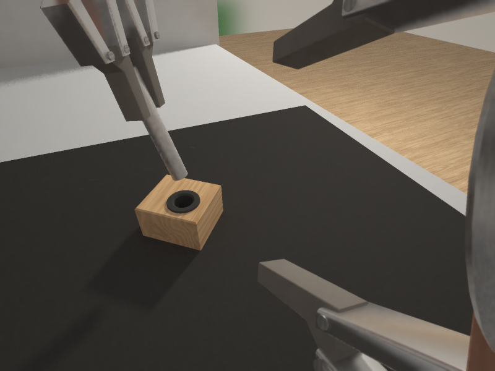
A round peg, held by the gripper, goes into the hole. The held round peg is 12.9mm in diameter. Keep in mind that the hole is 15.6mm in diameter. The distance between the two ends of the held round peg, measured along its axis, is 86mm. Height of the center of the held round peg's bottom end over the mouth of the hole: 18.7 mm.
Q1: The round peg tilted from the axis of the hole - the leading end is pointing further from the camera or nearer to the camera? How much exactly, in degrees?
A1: 8° nearer
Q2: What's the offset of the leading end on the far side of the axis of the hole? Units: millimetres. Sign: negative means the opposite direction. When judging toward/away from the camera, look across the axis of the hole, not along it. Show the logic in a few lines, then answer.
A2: Leading end at [180, 176], hole at [183, 200]
Gap along the axis ≈ 18.7 mm
Pushed straight in, it lands at [183, 193]
Its miss has a component of 6.3 px further from the camera
Scale that way ≈ 0.76 px/mm
Offset = 6.3 / 0.76 = 8.3 mm
Answer: 8.3
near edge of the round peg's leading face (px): [180, 179]
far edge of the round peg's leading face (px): [179, 172]
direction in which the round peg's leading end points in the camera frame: [0.28, 0.79, 0.55]
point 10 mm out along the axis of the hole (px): [181, 190]
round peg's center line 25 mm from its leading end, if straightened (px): [175, 149]
